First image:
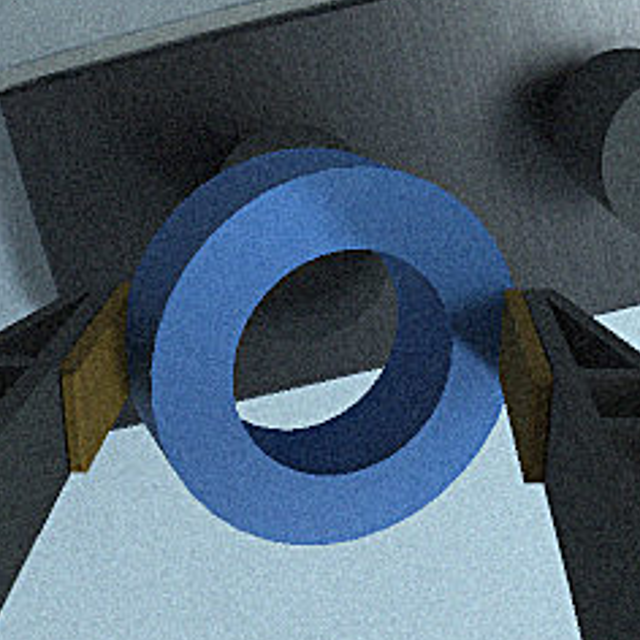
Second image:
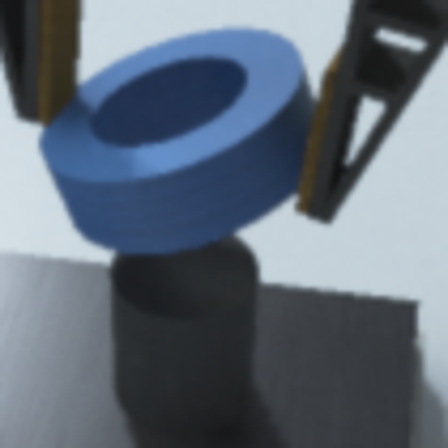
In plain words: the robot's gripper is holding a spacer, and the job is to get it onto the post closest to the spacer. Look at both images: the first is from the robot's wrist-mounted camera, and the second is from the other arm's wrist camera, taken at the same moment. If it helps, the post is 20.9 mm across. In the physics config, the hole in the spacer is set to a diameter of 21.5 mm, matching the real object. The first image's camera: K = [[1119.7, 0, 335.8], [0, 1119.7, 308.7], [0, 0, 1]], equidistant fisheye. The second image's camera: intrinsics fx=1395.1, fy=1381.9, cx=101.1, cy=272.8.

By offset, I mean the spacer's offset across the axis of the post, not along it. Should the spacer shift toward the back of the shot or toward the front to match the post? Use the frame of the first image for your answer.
Toward the front
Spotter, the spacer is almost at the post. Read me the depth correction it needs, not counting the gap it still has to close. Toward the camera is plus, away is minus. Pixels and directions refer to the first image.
+3.7 mm
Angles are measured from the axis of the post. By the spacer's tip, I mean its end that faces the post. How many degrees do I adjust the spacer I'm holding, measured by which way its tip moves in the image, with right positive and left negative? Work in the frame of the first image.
20°
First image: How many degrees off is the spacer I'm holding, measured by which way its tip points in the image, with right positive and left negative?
-20°
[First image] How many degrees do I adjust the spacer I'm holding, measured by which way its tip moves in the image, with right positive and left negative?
20°
